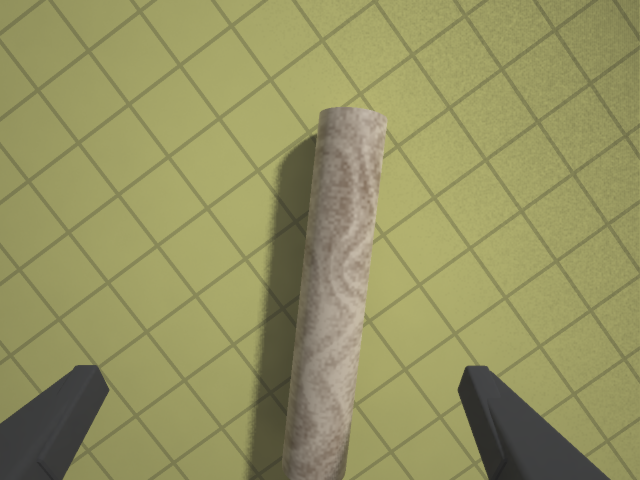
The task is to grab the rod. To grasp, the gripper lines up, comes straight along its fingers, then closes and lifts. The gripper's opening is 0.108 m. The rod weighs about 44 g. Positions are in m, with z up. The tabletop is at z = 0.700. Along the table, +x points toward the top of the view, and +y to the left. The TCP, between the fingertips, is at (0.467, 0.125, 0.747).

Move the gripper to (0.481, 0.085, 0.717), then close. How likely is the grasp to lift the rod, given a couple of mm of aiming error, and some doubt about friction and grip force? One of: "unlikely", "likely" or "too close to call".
likely
